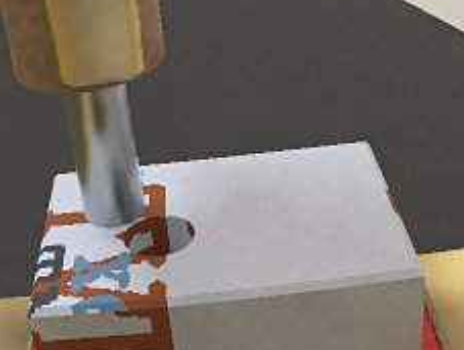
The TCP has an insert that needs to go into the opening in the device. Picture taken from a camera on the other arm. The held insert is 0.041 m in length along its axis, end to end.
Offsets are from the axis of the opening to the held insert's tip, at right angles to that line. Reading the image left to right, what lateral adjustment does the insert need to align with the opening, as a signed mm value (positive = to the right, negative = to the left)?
+3 mm
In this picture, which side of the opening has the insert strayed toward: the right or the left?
It has strayed toward the left.
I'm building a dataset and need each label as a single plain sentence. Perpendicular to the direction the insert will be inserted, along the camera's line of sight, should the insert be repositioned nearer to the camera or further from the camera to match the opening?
It should be repositioned nearer to the camera.
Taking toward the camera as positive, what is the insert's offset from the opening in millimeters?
-4 mm
